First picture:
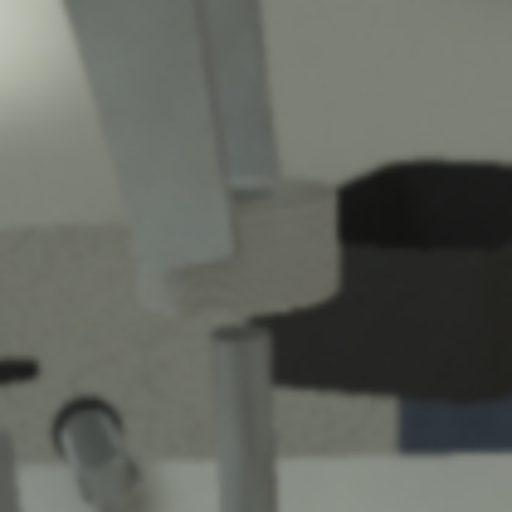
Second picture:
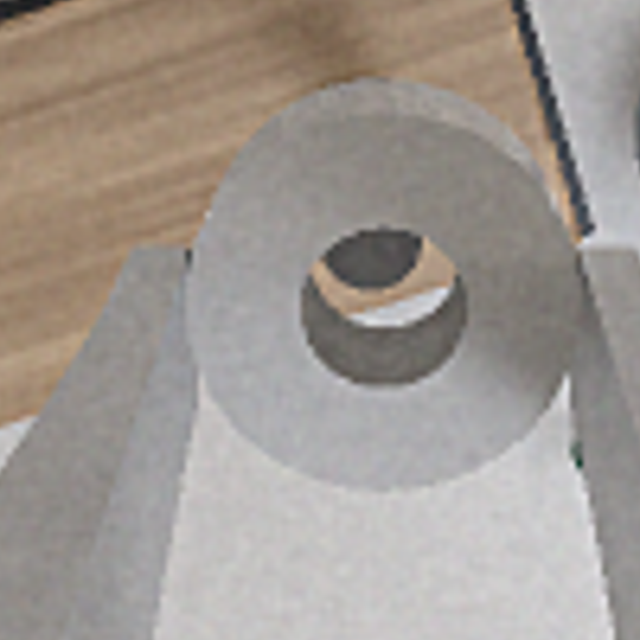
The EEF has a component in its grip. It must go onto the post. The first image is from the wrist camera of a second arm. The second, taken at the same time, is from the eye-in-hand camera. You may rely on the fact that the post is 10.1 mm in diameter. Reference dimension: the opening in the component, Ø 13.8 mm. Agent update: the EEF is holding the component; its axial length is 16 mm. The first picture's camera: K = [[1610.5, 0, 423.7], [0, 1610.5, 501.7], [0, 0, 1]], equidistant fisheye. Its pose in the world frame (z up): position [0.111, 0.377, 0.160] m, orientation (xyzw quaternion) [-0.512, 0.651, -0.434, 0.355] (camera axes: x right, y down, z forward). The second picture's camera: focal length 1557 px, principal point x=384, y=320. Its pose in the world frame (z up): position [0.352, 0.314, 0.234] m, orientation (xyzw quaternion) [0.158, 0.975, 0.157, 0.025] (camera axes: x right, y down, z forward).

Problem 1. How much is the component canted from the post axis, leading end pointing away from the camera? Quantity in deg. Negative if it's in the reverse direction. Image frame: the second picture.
0
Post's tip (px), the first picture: x=238, y=332
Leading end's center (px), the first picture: x=238, y=291
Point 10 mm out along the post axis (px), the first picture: x=235, y=273
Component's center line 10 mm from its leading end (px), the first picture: x=235, y=231
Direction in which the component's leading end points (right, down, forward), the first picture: [0.02, 0.93, 0.37]
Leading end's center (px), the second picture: x=384, y=255
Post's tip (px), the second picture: x=370, y=241
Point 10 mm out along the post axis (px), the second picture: x=369, y=270
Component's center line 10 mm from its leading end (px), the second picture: x=384, y=288
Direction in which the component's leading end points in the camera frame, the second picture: [0.00, -0.32, 0.95]
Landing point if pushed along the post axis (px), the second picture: x=384, y=235
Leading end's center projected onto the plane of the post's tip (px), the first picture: x=241, y=334

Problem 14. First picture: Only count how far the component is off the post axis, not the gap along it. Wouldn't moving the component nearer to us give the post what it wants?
No
